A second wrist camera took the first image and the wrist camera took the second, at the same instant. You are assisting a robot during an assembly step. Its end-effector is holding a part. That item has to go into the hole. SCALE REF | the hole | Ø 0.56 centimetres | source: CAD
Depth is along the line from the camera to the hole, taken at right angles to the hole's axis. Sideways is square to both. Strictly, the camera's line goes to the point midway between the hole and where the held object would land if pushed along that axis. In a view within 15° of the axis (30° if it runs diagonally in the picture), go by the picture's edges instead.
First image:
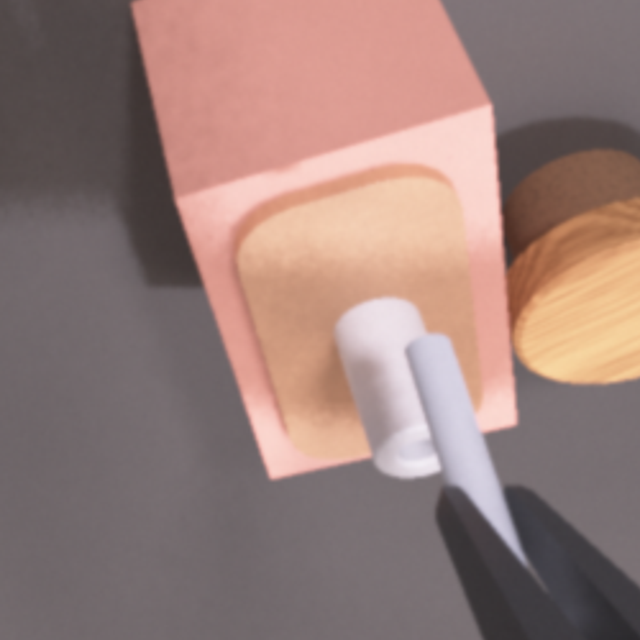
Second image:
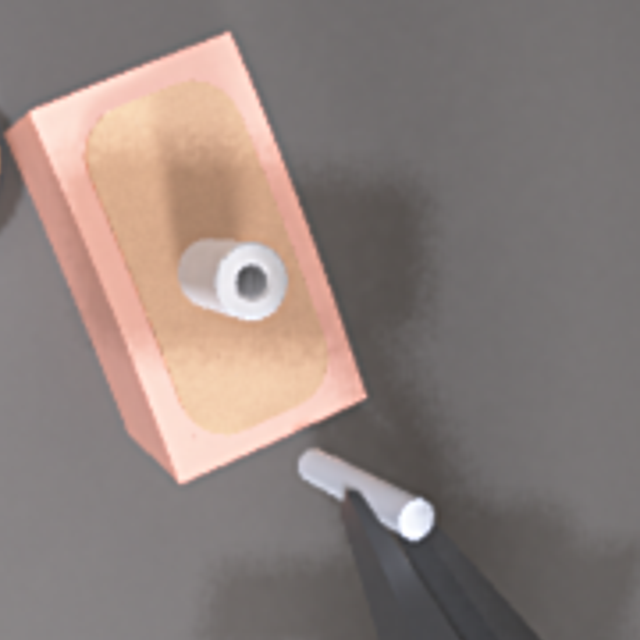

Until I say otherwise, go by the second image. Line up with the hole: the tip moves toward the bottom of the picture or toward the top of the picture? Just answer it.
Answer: up
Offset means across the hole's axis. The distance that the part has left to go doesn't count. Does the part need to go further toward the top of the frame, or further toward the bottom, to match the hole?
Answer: Further toward the top
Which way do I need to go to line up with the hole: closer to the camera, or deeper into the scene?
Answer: Closer to the camera.
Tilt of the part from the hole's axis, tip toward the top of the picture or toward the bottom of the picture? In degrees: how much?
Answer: 2.0 degrees down
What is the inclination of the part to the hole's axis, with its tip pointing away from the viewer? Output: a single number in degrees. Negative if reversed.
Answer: -0.5
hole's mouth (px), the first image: [420, 453]
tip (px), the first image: [427, 347]
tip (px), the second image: [312, 464]
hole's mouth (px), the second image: [252, 281]
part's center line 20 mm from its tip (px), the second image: [365, 492]
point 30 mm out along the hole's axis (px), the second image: [323, 295]
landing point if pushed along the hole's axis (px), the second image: [301, 457]
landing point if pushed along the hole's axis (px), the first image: [415, 314]
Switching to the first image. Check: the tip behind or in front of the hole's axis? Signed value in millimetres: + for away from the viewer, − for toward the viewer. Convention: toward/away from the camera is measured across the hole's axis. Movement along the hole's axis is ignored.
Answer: -30.6
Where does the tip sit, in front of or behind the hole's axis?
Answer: in front
